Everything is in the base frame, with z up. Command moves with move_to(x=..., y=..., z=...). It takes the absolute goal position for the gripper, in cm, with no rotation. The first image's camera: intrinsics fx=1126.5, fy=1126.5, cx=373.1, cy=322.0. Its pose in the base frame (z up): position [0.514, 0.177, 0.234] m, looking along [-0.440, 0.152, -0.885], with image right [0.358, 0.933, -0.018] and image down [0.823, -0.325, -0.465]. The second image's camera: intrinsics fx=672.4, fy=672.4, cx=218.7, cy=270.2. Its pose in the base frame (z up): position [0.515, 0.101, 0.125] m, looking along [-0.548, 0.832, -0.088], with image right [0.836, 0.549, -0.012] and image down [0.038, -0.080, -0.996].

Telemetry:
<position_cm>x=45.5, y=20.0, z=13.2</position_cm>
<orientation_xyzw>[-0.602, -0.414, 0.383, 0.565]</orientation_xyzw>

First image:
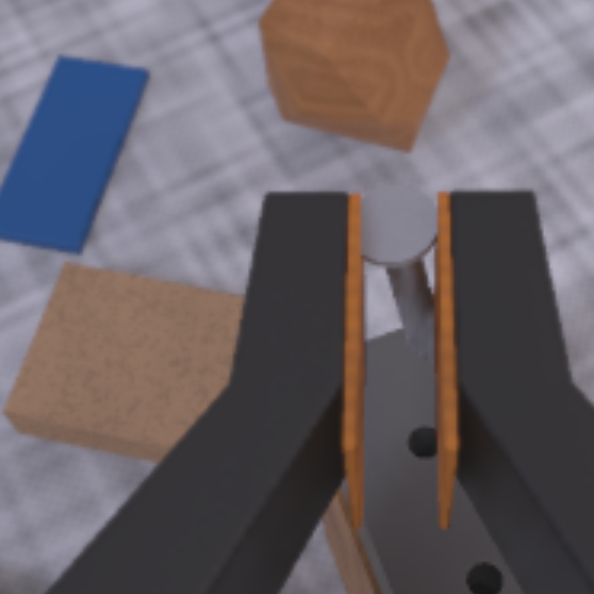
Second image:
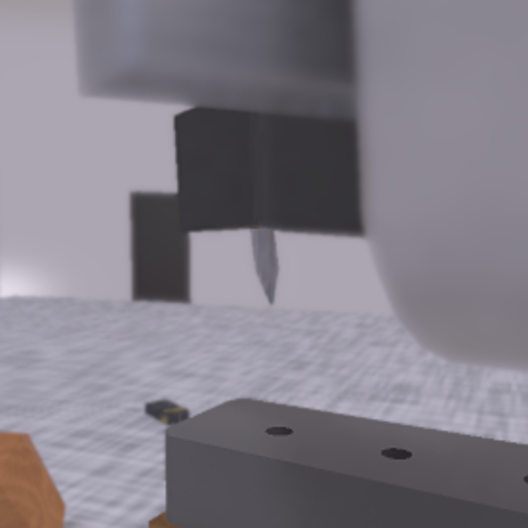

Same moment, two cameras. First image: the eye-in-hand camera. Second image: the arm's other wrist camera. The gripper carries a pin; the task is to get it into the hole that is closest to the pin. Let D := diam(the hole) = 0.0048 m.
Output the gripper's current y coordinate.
20.0
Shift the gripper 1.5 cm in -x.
move_to(x=44.0, y=20.0, z=13.2)
